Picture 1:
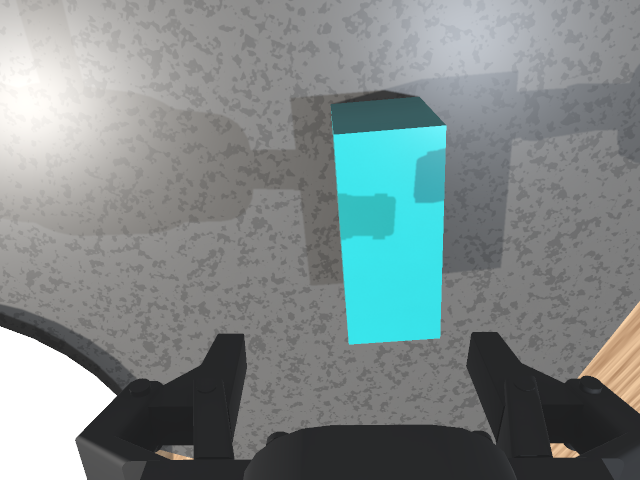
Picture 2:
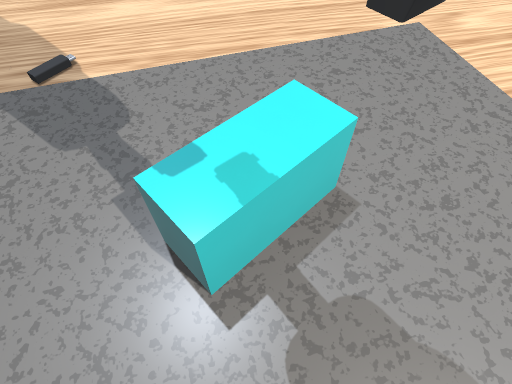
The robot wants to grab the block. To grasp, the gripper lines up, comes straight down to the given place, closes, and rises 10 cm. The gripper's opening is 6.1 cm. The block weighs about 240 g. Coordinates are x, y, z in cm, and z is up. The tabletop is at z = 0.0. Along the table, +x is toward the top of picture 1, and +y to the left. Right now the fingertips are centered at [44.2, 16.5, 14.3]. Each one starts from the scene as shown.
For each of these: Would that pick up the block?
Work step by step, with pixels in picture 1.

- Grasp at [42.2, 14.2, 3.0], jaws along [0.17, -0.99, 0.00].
Open fingertips: [324, 242] and [448, 224]
Their height above the table: 3.0 cm
Way in: clear.
The fingers overlap it by 2.8 cm from their tips.
Width at the pads: 4.6 cm
Once gripped, the pads press on it about 5° from head-on.
Weight: about 240 g
Center of mass: [384, 219], 0.8 cm horizontally from the middle of where it's gripped
The pads can hold that.
Answer: Yes

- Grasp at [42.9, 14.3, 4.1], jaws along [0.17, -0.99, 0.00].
Open fingertips: [323, 240] and [453, 220]
Their height above the table: 4.1 cm
Way in: clear.
The fingers overlap it by 1.7 cm from their tips.
Width at the pads: 4.4 cm
Once gripped, the pads press on it about 5° from head-on.
Weight: about 240 g
Center of mass: [384, 219], 0.1 cm horizontally from the middle of where it's gripped
The pads can hold that.
Answer: Yes
